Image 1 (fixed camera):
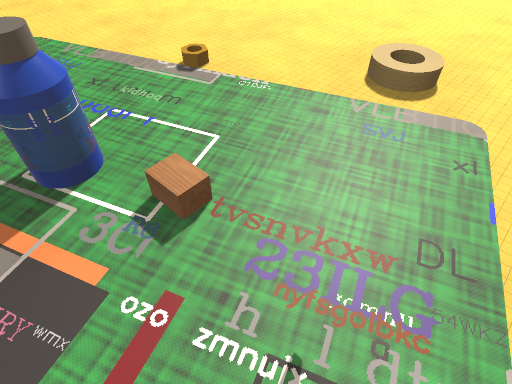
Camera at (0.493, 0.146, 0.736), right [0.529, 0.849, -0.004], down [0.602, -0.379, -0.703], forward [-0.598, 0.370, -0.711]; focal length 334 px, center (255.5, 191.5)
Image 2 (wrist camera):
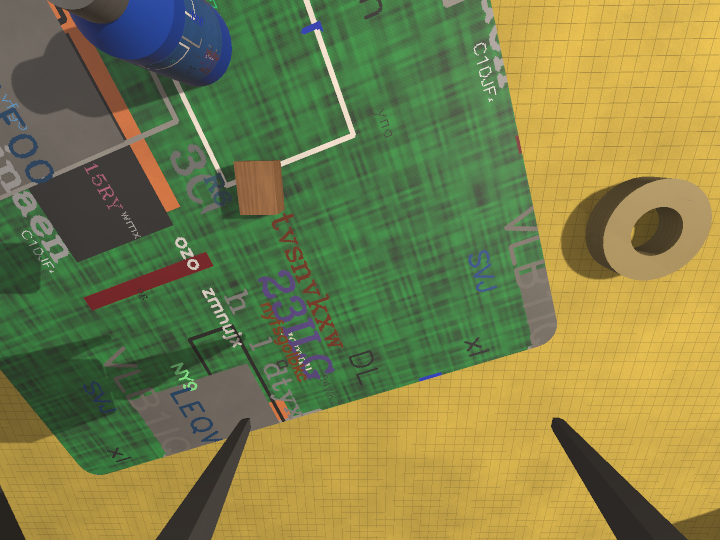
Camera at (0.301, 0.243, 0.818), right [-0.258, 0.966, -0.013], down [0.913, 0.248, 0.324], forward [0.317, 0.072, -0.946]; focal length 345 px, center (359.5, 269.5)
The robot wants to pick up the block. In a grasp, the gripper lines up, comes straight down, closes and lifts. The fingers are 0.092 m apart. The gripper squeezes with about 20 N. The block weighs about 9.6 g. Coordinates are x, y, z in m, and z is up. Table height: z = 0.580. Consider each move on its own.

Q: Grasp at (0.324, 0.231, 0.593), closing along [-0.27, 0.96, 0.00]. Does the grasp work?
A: No

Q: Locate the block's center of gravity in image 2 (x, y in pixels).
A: (260, 187)

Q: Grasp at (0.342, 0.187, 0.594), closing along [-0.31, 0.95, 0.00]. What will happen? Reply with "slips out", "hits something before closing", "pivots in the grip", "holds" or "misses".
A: holds

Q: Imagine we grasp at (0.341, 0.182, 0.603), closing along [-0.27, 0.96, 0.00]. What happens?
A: The fingers miss it, and close on air.
